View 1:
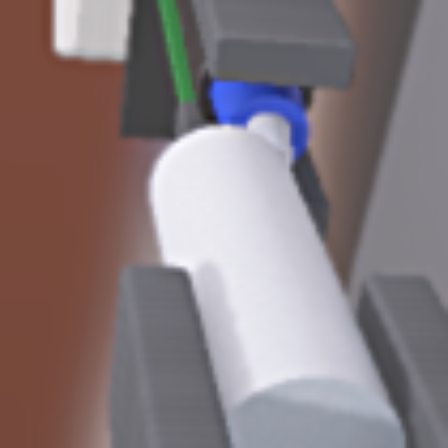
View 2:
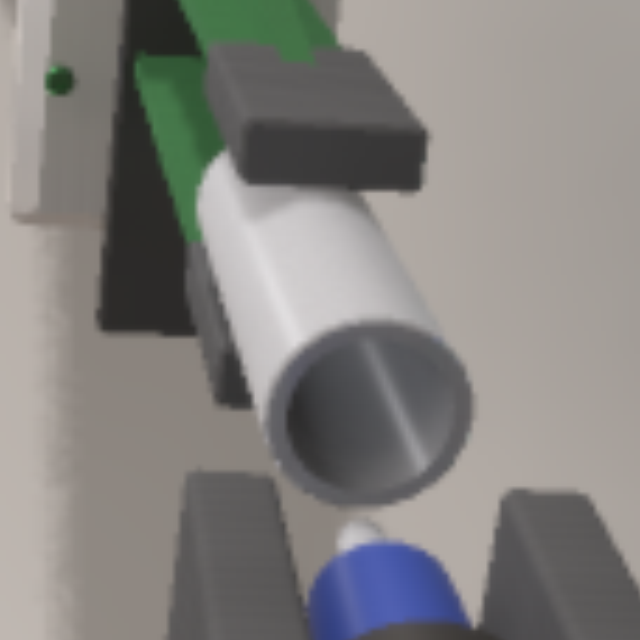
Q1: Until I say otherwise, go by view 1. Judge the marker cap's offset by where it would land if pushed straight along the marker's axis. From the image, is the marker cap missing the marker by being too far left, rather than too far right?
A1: Yes
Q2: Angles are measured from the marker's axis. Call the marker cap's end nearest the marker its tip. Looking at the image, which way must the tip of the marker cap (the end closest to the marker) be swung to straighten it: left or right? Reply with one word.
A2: right
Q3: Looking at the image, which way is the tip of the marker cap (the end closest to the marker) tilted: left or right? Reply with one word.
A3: left
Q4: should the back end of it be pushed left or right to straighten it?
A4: left
